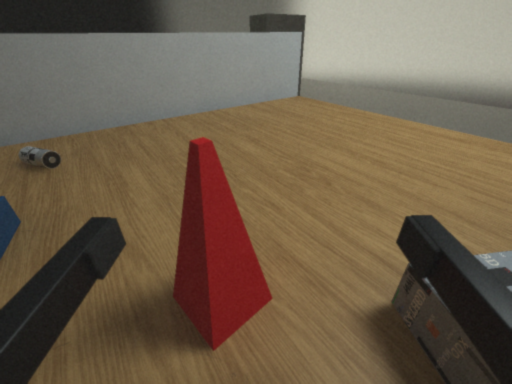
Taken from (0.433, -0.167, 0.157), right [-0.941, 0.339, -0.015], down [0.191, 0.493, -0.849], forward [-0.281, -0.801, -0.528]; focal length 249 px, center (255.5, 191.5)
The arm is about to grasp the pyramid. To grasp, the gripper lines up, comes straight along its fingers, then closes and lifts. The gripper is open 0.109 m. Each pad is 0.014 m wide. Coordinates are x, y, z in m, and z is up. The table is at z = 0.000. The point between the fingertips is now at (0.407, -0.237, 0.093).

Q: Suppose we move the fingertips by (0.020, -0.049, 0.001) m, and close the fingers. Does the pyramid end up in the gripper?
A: Yes.

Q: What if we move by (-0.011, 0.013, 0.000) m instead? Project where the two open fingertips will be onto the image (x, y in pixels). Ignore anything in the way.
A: (151, 246) and (453, 245)

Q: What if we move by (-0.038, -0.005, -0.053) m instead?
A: (224, 280) and (418, 280)

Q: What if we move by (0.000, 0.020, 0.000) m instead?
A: (116, 268) and (450, 267)

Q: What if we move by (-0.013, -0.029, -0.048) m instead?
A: (174, 256) and (355, 255)
